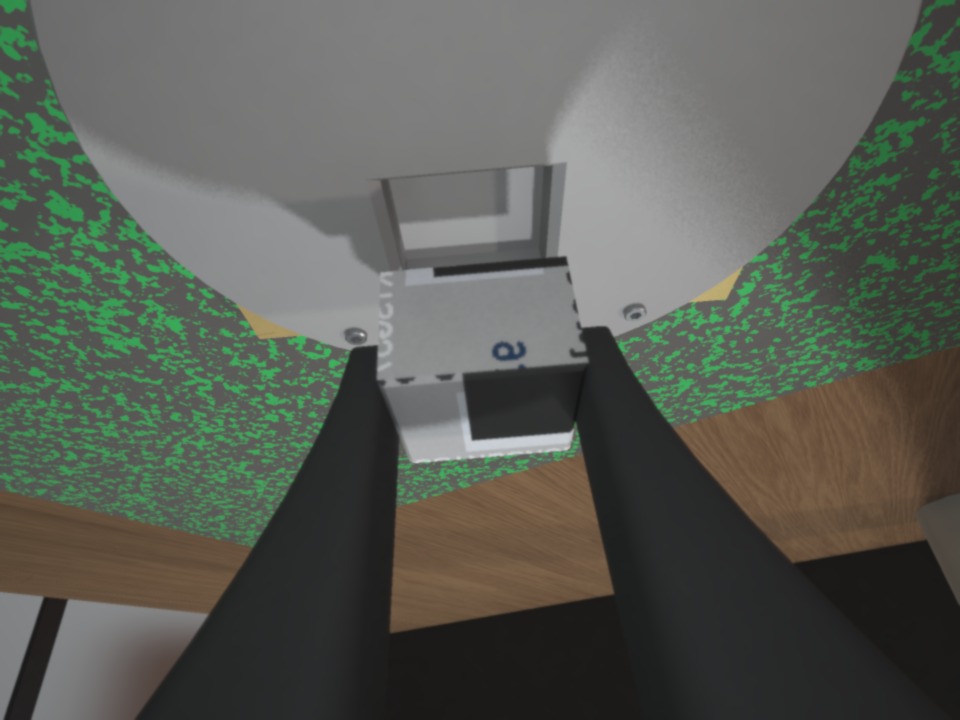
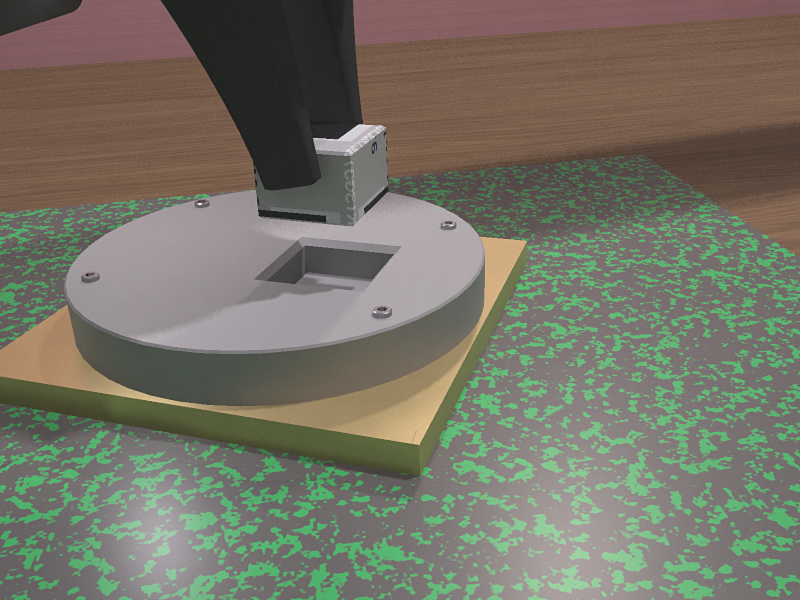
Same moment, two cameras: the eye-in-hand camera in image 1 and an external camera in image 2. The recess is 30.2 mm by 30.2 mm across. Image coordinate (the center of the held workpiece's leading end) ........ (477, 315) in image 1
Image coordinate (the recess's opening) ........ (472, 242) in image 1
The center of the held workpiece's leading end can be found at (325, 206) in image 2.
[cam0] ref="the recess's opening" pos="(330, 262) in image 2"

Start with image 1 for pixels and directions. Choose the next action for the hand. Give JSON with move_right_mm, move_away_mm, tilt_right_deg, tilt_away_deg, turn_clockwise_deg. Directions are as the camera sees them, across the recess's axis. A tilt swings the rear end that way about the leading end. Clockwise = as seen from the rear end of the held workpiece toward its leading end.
{"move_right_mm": 0.1, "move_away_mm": 0.1, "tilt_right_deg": 0, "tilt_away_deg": 0, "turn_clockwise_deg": 0}

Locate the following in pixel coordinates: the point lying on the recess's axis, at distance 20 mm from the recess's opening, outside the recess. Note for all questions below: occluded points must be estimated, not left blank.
(479, 325)

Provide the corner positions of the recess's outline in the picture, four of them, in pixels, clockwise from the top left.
(379, 188), (554, 172), (545, 286), (407, 298)

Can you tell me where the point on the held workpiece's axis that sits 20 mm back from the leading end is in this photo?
(486, 417)

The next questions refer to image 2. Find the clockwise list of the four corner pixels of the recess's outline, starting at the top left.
(262, 277), (304, 239), (393, 248), (359, 288)

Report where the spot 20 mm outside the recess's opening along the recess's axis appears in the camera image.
(325, 199)

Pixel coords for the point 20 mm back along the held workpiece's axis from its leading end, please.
(321, 139)

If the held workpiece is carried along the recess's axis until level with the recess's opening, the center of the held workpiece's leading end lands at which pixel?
(329, 262)

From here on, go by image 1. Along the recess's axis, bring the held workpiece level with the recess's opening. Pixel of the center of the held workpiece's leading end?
(471, 242)
